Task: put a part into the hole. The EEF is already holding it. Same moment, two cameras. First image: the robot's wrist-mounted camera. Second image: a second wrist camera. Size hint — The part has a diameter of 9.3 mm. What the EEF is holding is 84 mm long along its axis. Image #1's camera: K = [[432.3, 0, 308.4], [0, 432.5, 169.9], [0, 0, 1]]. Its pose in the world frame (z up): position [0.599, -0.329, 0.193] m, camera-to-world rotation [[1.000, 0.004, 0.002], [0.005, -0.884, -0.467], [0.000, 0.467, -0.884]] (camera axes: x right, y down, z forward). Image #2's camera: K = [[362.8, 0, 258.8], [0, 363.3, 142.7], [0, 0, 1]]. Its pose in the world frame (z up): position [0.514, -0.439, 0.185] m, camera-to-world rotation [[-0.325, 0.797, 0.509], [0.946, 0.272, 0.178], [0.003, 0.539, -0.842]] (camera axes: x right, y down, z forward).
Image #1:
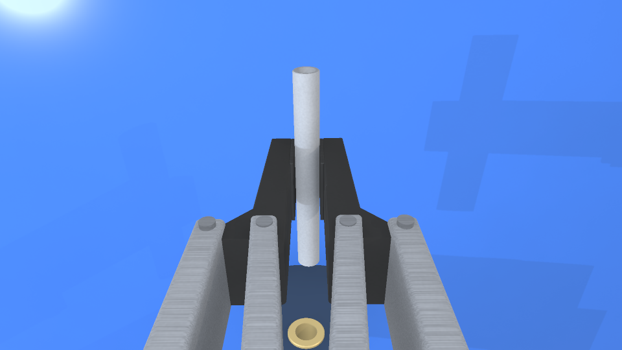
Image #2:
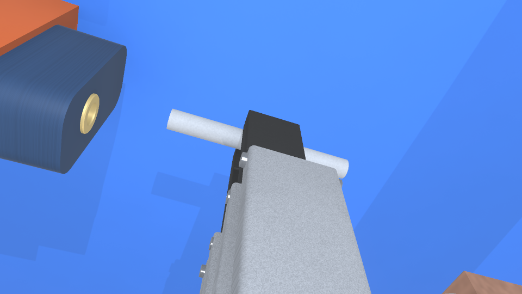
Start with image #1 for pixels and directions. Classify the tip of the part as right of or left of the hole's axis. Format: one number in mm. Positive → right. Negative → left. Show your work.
Tip at (308,259), hole at (306,331)
Gap along the axis ≈ 28.0 mm
Pushed straight in, it lands at (308,306)
Its miss has a component of 1.9 px right
Scale that way ≈ 2.22 px/mm
Offset = 1.9 / 2.22 = 0.9 mm
Answer: +0.9
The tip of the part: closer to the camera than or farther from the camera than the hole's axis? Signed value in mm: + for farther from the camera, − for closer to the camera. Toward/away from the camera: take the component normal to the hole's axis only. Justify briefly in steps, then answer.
Image #1: tip at (308,259), hole at (306,331)
Image #2: tip at (169,118), hole at (91,114)
Let g be the gap along the axis, d the offset away from image #1's camera, and s the offset to the right in image #1
s ≈ 0.9 mm
In image #1 it looks 29.5 mm out along the axis: 0.67 g + 0.75 d = 29.5
In image #2 it looks 30.3 mm out along the axis: 0.97 g + 0.21 d + 0.14 s = 30.3
Solving: g = 28.0 mm, d = 14.3 mm
Answer: +14.3
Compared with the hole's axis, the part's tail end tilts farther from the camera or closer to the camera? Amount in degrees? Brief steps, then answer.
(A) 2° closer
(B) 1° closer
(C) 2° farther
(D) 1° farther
If it were straight, the part would be seen about 51° from end-on
It's seen about 49° from end-on
Its tail end leans 51 - 49 = 2° closer to the camera, so its tip points farther from the camera
Answer: A
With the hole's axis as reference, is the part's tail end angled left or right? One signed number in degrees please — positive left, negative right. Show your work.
Tip at (308,259)
50 mm back along its center line: (307,157)
If it were straight, that would be at (309,155)
The difference has a component of 2.5 px left
At about 2.63 px/mm, that's 2.5 / 2.63 = 1.0 mm
Its tail end leans asin(1.0 / 50) = 1° that way, so its tip points right
Answer: +1
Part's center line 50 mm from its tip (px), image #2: (277,149)
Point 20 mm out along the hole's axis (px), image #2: (143,128)
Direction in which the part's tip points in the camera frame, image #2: [-0.95, -0.27, -0.14]
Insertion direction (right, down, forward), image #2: [-0.94, -0.27, -0.18]
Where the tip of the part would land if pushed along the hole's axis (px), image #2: (104,99)
